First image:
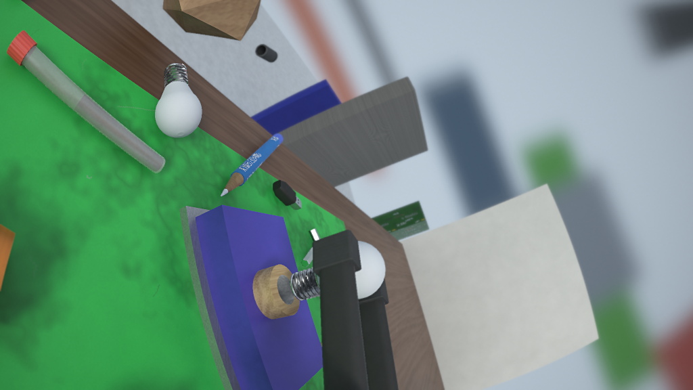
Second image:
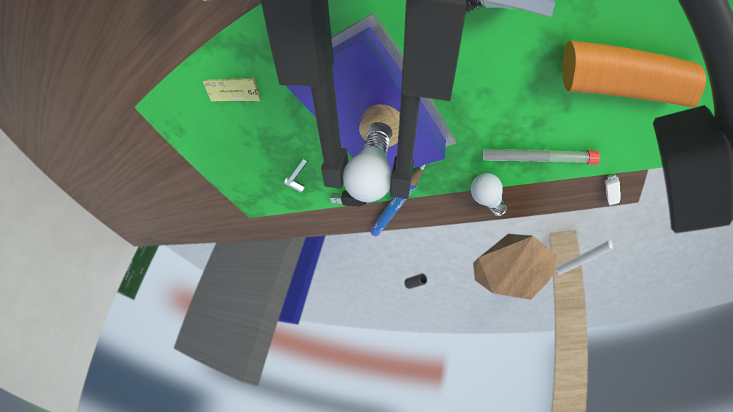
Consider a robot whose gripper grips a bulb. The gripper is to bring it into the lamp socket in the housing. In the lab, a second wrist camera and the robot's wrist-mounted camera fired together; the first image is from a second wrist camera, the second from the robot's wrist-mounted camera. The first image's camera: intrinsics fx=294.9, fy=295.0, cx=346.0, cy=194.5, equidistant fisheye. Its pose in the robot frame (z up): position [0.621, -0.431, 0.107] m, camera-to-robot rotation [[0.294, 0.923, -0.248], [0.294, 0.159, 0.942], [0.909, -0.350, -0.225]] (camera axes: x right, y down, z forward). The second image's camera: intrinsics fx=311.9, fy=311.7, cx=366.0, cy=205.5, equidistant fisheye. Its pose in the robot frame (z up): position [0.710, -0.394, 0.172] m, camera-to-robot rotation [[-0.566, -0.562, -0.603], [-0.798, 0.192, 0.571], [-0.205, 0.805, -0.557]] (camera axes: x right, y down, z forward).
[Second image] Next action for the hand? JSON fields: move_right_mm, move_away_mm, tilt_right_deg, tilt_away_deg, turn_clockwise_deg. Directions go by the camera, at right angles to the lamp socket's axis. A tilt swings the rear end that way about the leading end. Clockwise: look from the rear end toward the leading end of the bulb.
{"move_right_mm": 0.0, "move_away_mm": 0.2, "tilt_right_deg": 0, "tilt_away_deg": 0, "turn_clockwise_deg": 0}
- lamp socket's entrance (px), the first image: (286, 289)
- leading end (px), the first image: (297, 286)
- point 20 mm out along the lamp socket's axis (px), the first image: (322, 279)
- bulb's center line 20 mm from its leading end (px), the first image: (335, 276)
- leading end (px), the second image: (378, 138)
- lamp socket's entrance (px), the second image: (380, 131)
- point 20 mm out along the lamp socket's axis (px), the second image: (373, 155)
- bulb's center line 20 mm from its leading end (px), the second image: (371, 163)
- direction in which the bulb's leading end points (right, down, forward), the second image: [0.20, -0.80, 0.56]
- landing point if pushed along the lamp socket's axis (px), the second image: (380, 131)
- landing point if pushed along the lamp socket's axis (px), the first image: (286, 290)
